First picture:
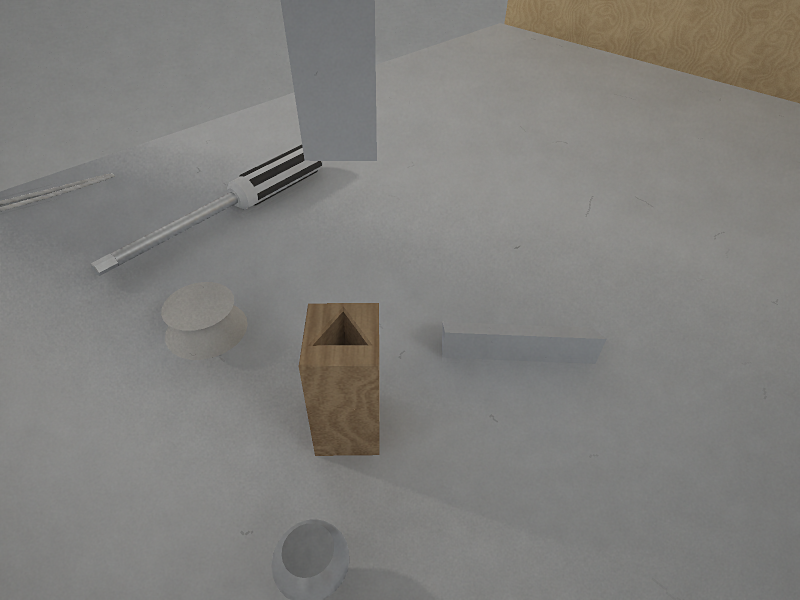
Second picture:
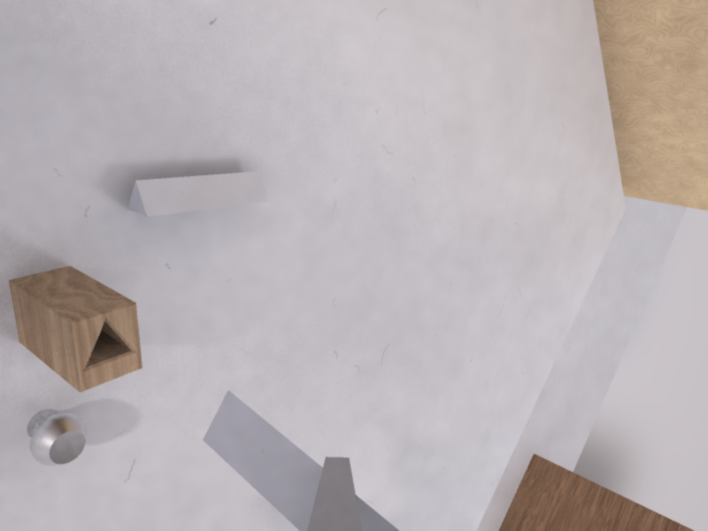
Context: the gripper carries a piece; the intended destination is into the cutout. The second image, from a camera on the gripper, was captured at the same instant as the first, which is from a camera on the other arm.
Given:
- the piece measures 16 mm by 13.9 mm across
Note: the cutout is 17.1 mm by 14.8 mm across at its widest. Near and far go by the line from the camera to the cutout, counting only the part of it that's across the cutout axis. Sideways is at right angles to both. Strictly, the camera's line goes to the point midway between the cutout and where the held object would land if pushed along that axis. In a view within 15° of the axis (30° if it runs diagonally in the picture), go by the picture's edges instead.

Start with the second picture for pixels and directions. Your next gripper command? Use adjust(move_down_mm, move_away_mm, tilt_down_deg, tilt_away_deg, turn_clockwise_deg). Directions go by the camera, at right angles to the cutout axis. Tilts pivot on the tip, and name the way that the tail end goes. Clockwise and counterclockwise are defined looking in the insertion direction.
adjust(2.8, -2.3, -5, -6, 0)
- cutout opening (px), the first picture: x=341, y=331
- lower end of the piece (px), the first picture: x=341, y=148
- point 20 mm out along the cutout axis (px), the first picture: x=337, y=284
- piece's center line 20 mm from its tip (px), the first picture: x=335, y=61
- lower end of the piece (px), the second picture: x=226, y=415
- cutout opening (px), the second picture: x=109, y=347
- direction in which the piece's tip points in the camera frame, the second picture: [-0.74, -0.39, 0.56]
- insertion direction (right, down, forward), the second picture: [-0.75, -0.26, 0.61]
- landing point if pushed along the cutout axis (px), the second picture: x=119, y=343
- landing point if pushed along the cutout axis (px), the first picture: x=353, y=331
